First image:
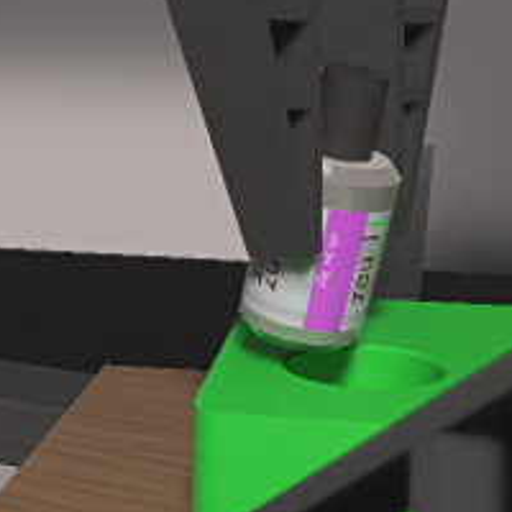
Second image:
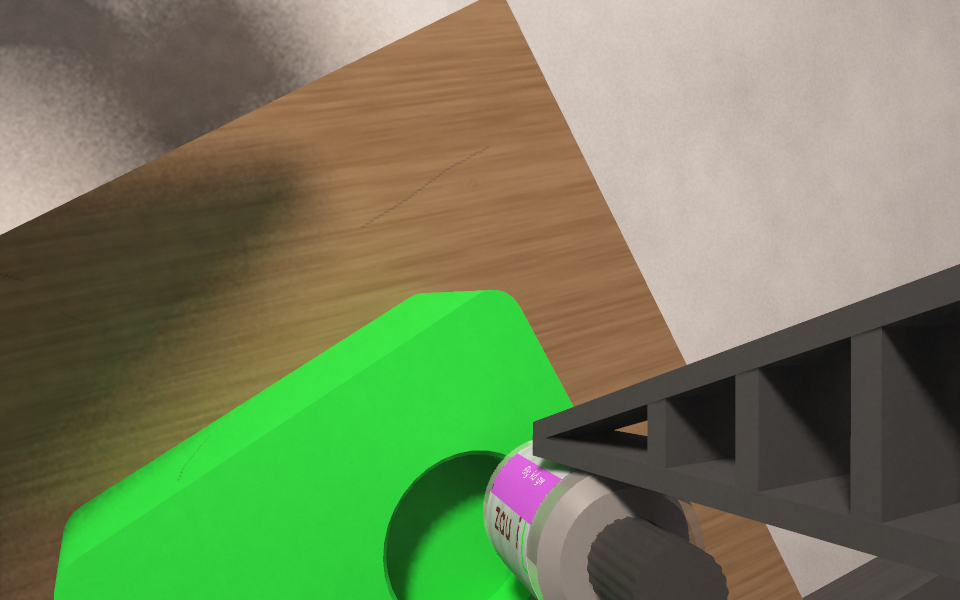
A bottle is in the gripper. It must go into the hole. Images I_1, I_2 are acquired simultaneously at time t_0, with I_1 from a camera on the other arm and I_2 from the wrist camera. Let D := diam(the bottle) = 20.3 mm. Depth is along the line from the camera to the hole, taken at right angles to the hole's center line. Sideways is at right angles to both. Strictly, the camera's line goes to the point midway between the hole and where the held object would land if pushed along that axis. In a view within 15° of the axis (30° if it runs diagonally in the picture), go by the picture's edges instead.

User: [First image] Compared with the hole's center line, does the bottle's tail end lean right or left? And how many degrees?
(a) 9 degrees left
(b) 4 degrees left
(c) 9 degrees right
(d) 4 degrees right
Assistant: c

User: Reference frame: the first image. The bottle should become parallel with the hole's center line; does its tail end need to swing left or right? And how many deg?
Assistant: left, 9 degrees

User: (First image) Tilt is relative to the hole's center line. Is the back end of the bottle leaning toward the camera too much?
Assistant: Yes
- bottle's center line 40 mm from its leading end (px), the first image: (355, 80)
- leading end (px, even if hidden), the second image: (547, 504)

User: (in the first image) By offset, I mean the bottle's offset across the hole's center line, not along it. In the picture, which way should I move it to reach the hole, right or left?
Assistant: right

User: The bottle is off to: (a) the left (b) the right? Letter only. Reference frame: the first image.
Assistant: a
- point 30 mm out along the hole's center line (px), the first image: (378, 177)
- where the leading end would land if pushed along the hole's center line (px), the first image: (295, 361)
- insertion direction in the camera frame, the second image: [-0.42, 0.01, 0.91]
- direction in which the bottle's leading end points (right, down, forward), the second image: [-0.23, 0.02, 0.97]
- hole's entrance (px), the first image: (363, 364)
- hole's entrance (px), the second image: (474, 545)
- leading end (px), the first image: (297, 331)
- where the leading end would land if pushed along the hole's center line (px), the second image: (530, 497)
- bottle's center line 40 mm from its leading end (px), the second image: (674, 594)

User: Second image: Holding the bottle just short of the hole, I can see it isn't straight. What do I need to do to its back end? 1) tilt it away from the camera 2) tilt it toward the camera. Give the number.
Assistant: 1

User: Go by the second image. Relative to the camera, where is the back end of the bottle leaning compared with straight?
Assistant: Toward the camera

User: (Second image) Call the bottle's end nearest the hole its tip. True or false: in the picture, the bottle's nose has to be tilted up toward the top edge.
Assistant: False
